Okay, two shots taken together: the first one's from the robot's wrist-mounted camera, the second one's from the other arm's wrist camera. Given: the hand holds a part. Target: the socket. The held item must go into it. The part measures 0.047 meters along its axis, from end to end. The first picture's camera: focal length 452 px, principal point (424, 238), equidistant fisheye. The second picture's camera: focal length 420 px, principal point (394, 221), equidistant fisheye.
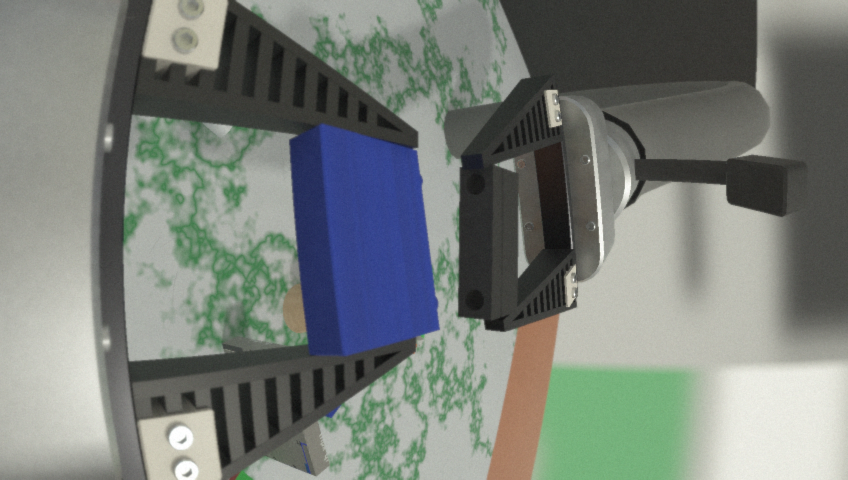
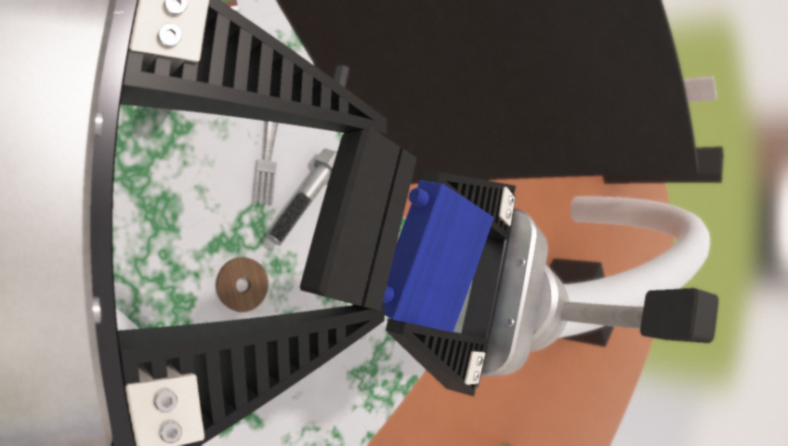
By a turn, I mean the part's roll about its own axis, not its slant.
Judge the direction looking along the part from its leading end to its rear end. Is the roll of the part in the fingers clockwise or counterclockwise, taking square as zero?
clockwise

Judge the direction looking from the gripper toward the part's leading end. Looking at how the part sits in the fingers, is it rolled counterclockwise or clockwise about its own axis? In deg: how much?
9 degrees counterclockwise

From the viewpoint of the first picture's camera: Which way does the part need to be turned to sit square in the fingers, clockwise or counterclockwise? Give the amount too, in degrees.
9 degrees clockwise
